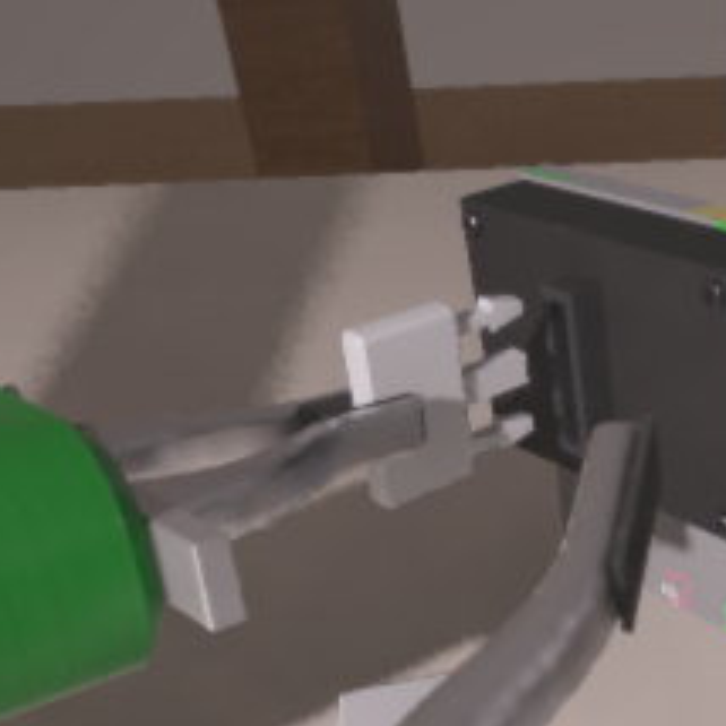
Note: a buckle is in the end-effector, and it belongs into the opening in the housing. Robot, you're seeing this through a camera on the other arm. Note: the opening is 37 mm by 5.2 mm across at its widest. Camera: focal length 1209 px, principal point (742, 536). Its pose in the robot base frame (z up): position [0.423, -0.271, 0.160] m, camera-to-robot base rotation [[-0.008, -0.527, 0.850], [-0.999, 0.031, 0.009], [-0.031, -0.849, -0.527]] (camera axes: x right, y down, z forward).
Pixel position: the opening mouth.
(565, 375)
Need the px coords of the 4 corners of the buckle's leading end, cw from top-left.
(508, 294), (521, 299), (533, 430), (521, 424)
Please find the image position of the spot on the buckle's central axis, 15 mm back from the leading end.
(467, 385)
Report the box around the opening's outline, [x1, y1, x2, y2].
[549, 298, 580, 447]
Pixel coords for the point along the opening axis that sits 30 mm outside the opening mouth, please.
(463, 419)
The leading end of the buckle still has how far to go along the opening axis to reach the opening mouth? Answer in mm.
11.4 mm
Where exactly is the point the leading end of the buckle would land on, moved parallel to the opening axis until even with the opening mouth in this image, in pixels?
(558, 349)
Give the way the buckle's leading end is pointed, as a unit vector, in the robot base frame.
[0.73, -0.69, -0.01]
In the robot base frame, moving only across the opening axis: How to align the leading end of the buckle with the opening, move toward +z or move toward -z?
-z
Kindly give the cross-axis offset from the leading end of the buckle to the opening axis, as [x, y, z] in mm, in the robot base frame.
[-0.8, -0.9, -6.3]
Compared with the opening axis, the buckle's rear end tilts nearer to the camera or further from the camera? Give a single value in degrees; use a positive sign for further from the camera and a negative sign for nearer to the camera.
1
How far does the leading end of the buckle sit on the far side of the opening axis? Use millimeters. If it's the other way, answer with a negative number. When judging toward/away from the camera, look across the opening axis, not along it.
-1.9
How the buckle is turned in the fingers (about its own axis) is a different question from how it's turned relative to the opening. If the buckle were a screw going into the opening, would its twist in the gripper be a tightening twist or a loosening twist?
It would be a tightening twist of 7 degrees.
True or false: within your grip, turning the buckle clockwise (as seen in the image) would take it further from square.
True
